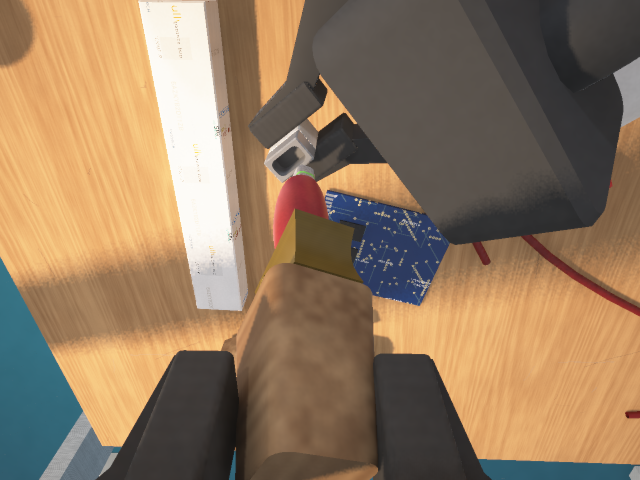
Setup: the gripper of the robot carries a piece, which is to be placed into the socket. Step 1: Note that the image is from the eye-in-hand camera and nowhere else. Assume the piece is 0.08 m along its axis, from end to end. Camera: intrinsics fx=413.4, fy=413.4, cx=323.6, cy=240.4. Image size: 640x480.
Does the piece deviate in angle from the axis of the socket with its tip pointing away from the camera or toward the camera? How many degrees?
Toward, 5°
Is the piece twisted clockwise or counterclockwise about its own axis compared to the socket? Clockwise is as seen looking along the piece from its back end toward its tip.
Counterclockwise
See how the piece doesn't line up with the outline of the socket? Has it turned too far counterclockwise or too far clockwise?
counterclockwise
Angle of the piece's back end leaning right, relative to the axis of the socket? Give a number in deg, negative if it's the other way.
7
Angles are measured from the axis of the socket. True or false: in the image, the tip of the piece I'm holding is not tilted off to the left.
False
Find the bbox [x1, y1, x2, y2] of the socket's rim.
[272, 146, 305, 176]
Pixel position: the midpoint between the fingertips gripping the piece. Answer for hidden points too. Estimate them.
(304, 387)
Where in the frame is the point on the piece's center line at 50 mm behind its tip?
(302, 314)
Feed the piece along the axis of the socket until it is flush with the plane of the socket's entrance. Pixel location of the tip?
(301, 175)
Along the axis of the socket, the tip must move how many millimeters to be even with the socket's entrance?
3 mm
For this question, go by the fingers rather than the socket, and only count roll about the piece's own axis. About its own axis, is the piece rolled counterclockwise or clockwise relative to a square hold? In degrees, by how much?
Clockwise, 23°
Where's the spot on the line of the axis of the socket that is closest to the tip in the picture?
(287, 165)
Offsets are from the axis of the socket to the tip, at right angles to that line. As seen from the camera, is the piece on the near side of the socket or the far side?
far
